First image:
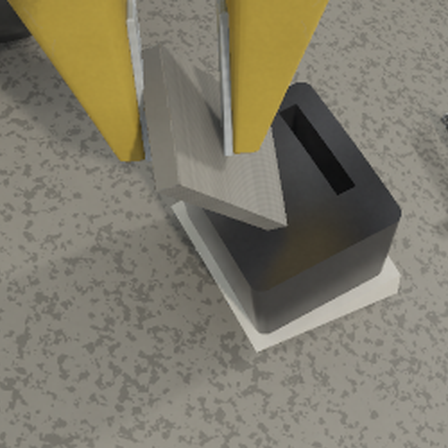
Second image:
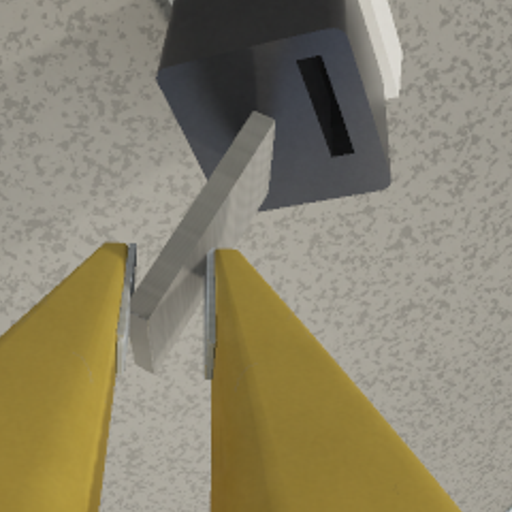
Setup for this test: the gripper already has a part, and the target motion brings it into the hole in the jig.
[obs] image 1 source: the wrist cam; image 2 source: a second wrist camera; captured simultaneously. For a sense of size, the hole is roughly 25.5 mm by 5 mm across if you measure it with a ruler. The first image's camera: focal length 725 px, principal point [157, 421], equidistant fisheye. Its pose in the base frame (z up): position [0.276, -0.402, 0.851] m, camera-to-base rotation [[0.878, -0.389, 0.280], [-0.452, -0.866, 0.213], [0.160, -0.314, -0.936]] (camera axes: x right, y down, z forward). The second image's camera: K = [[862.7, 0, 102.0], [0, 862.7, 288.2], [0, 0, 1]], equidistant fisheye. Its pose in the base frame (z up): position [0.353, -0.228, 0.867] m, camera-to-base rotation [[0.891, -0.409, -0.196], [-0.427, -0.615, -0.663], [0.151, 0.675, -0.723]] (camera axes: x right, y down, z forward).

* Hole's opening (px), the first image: [316, 148]
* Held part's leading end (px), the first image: [268, 172]
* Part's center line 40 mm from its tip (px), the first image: [177, 125]
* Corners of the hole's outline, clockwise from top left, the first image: [278, 112], [296, 103], [356, 186], [337, 195]
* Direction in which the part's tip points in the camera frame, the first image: [0.51, -0.10, 0.85]
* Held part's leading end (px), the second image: [261, 153]
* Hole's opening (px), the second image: [326, 108]
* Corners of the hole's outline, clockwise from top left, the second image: [295, 60], [321, 54], [354, 153], [331, 157]
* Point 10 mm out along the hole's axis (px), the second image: [327, 142]
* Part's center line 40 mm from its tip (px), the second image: [159, 315]
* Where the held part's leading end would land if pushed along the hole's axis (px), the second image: [263, 133]
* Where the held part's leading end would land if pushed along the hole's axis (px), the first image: [269, 185]

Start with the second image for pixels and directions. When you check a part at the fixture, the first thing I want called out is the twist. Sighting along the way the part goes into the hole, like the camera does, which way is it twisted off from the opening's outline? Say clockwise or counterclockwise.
clockwise

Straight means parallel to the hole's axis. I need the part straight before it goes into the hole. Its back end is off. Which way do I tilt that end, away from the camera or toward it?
Toward the camera.

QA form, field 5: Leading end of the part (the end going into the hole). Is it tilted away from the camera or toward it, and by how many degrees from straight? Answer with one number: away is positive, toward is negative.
-10.8°

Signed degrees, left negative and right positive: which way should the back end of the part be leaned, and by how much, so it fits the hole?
+23.6°

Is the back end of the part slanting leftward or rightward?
It slants leftward.

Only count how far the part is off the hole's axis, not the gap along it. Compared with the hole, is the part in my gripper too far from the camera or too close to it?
It's too far from the camera.

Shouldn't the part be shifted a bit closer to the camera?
Yes

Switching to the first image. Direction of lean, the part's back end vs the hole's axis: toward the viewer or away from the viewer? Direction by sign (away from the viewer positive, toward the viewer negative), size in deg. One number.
-16.1

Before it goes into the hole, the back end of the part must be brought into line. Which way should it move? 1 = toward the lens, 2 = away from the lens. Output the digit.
2
